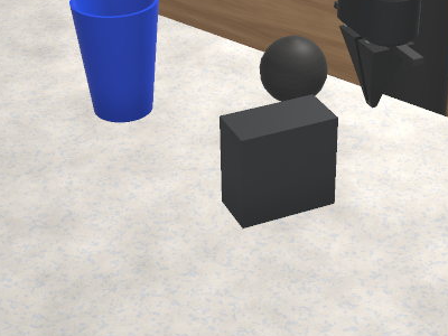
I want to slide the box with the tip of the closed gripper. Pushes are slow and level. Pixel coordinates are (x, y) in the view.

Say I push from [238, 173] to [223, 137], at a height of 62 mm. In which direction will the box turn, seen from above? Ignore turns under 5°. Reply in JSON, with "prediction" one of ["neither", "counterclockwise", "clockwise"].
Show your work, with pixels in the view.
In the view, it goes mostly up.
The center of mass is at [278, 160]. Projected to the push's height, it's at [278, 138].
The push's line passes left of the center of mass.
Pushing up, left of the center of mass, turns it clockwise.
Answer: {"prediction": "clockwise"}
